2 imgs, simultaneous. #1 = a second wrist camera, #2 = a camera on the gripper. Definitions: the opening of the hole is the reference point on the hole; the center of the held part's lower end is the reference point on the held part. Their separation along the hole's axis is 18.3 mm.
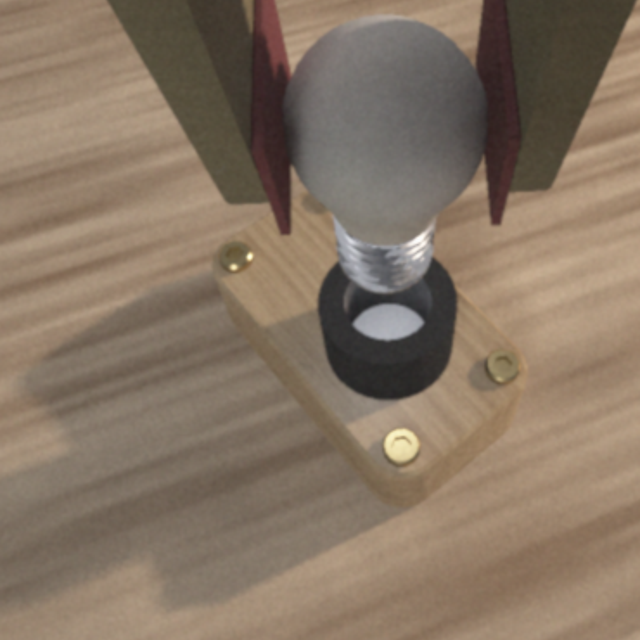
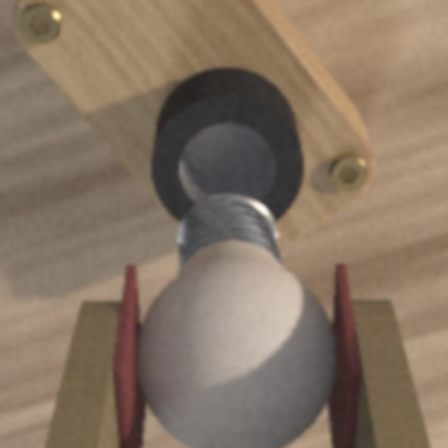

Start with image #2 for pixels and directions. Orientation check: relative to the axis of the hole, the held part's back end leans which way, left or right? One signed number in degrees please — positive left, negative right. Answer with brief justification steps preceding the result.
Leading end at (227, 236)
30 mm back along its center line: (236, 363)
If it were straight, that would be at (231, 349)
The difference has a component of 4.9 px right
At about 8.83 px/mm, that's 4.9 / 8.83 = 0.6 mm
Its back end leans asin(0.6 / 30) = 1° that way, so its leading end points left
Final answer: -1

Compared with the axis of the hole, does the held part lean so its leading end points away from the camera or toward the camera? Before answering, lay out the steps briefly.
If it were straight, the held part would be seen about 25° from end-on
It's seen about 29° from end-on
Its back end leans 29 - 25 = 4° away from the camera, so its leading end points toward the camera
Final answer: toward

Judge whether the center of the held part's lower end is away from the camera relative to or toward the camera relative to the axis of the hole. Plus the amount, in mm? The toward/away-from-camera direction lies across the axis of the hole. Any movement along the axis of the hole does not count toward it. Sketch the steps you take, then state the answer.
Image #2: leading end at (227, 236), hole at (227, 169)
Image #1: leading end at (384, 253), hole at (387, 300)
Let g be the gap along the axis, d the offset away from image #2's camera, and s the offset to the right in image #2
s ≈ -0.3 mm
In image #2 it looks 9.2 mm out along the axis: 0.37 g + 0.93 d = 9.2
In image #1 it looks 6.9 mm out along the axis: 0.5 g - 0.86 d + 0.03 s = 6.9
Solving: g = 18.3 mm, d = 2.6 mm
Final answer: 2.6 mm away
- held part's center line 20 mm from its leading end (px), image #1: (385, 171)
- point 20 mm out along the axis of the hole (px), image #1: (385, 231)
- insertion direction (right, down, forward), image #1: [-0.02, 0.49, 0.87]
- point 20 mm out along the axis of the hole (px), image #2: (229, 223)
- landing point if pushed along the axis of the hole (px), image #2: (226, 185)
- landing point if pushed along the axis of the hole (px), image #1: (386, 314)
